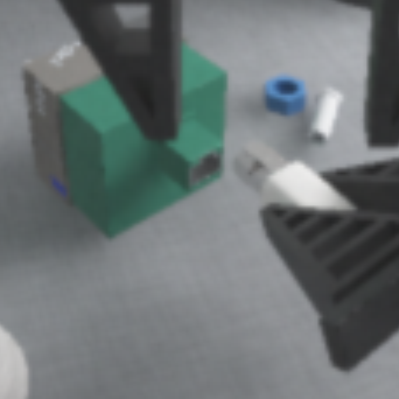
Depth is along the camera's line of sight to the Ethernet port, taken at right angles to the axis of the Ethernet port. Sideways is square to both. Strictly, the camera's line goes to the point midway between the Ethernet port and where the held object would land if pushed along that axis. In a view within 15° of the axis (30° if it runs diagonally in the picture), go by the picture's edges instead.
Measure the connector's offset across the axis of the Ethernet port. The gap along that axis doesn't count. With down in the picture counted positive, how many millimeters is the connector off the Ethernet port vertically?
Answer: -10.8 mm

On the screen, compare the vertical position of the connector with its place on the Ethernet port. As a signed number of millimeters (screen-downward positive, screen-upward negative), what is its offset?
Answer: -10.8 mm

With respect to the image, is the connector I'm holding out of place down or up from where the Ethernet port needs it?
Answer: up
